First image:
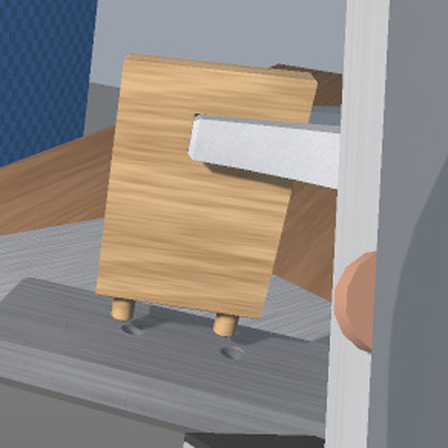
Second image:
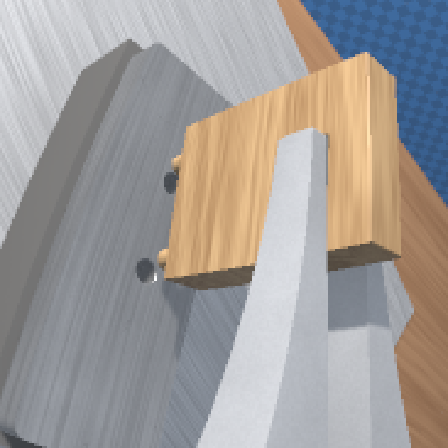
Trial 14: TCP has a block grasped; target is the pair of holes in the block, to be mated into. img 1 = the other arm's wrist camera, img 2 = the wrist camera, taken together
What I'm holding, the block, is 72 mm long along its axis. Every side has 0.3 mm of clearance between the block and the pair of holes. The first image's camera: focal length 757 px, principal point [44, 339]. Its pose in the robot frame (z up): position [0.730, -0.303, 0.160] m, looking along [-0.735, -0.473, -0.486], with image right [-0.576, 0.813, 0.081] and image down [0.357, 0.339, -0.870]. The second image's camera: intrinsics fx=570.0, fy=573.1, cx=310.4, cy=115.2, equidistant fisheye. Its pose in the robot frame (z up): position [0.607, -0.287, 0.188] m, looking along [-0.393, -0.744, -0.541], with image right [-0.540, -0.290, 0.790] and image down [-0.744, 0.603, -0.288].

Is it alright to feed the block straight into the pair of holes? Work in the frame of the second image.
Not yet. Turn the block 9° clockwise, as seen from its rear end. Move the block 3.0 mm toward the bottom of the picture and 2.2 mm nearer to the camera. Then push it straight in.
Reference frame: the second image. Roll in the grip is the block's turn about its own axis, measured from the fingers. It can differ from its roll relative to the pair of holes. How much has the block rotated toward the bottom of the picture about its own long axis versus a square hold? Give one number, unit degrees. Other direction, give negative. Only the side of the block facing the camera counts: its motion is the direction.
0
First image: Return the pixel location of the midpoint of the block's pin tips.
[172, 324]
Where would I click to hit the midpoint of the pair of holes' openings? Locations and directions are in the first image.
[182, 340]
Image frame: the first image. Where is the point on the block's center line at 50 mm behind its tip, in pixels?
[203, 155]
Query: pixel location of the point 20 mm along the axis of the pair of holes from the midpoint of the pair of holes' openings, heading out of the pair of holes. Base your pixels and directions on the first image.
[194, 278]
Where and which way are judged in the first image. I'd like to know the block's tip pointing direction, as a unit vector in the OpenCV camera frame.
[-0.08, 0.87, 0.48]
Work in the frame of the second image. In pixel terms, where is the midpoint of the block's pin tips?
[171, 212]
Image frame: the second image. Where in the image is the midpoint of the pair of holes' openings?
[160, 226]
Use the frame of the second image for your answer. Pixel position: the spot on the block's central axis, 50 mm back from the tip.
[305, 173]
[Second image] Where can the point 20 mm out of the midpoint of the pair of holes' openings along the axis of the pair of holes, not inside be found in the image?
[204, 214]
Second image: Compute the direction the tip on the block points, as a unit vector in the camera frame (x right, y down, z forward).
[-0.79, 0.29, 0.54]
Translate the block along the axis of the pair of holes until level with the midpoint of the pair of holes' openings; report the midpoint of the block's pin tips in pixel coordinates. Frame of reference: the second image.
[162, 214]
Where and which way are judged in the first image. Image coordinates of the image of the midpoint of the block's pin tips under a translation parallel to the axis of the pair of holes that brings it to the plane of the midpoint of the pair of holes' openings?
[170, 338]
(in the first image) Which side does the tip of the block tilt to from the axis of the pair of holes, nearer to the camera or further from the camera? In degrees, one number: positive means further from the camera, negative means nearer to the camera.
0
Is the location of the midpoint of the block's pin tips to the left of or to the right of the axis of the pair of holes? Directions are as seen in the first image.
left
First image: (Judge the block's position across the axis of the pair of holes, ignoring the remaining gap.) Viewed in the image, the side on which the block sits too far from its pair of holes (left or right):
Left
